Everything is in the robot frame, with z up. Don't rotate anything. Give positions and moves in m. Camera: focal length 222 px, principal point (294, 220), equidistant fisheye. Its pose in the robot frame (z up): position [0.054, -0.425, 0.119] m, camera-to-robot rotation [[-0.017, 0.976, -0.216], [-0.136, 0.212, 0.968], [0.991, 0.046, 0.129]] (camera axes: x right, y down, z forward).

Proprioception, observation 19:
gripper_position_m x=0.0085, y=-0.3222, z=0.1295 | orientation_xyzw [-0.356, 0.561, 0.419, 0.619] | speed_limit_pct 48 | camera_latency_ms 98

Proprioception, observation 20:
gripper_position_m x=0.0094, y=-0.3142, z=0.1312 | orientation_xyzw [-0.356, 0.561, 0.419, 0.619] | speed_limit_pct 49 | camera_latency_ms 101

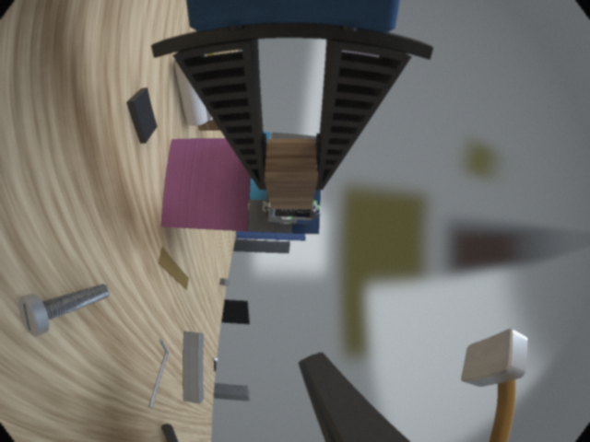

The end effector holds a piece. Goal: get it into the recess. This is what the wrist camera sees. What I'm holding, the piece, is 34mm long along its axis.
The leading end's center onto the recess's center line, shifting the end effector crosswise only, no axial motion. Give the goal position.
x=0.0115, y=-0.3138, z=0.1349

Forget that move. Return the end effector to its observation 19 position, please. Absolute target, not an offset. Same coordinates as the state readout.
x=0.0085, y=-0.3222, z=0.1295
